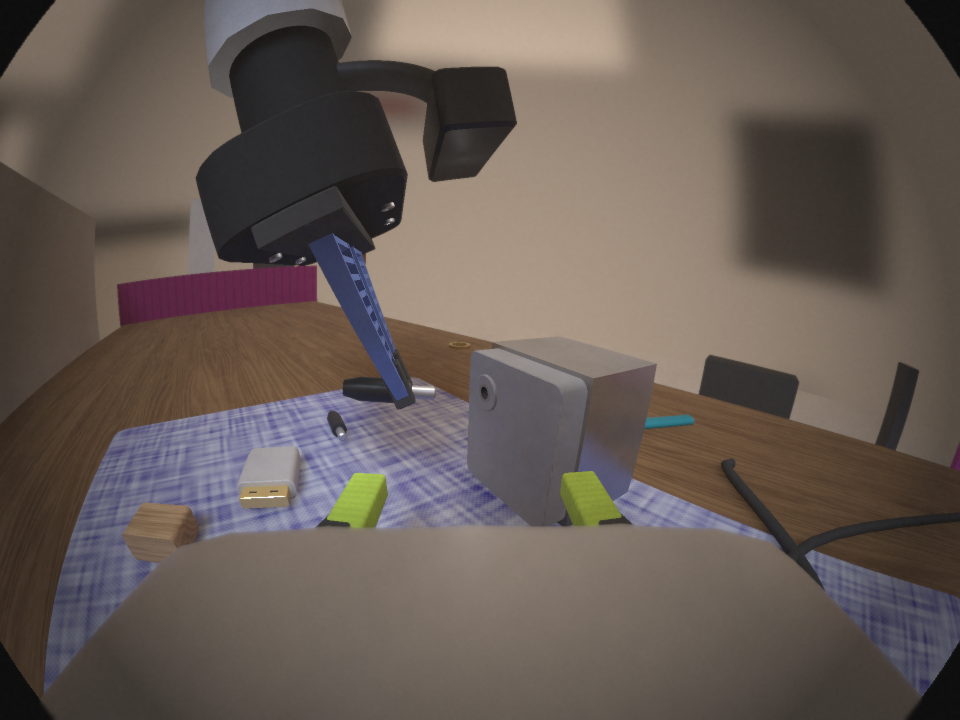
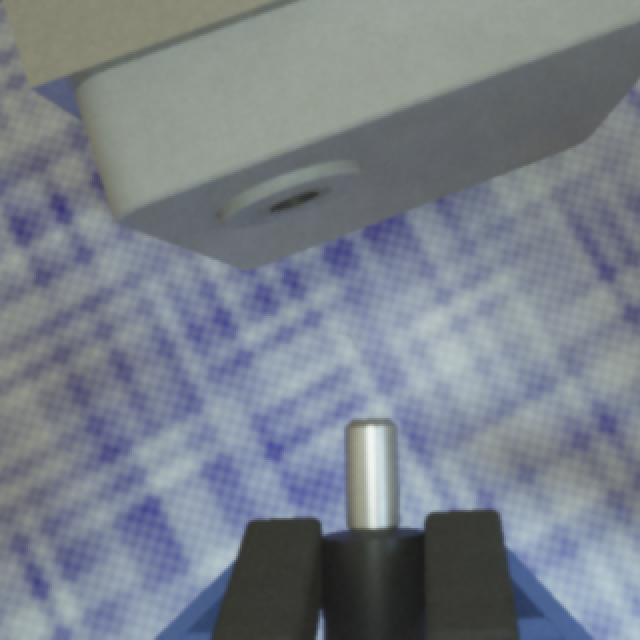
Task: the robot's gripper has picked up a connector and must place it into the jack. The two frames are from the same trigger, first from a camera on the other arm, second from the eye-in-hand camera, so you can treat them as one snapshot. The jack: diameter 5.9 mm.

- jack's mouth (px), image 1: (484, 393)
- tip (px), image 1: (435, 393)
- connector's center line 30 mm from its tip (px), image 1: (364, 388)
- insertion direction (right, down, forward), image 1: [0.84, -0.10, 0.53]
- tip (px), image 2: (370, 418)
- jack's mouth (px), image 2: (294, 201)
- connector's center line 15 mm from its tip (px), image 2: (374, 577)
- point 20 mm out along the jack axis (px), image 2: (355, 371)
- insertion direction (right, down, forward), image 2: [-0.36, -0.91, 0.19]
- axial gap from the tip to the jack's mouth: 24.9 mm
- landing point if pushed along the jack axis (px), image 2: (290, 195)
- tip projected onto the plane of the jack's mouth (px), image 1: (484, 385)
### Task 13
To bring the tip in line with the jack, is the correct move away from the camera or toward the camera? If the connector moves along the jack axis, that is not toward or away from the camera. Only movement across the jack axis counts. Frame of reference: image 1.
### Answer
away
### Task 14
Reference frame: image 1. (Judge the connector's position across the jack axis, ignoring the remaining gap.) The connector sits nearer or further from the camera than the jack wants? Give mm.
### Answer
Nearer, 1.6 mm.
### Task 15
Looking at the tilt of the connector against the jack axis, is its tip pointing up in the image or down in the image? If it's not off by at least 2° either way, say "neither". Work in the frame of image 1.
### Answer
down
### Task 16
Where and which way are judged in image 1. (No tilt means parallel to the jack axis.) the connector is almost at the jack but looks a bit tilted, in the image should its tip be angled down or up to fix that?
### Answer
its tip should be angled up.
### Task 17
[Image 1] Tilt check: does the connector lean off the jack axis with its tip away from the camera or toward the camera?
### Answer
toward
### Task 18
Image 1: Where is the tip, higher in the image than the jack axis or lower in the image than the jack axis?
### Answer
higher
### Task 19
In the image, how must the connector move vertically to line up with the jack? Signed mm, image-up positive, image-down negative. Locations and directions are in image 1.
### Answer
-3.5 mm
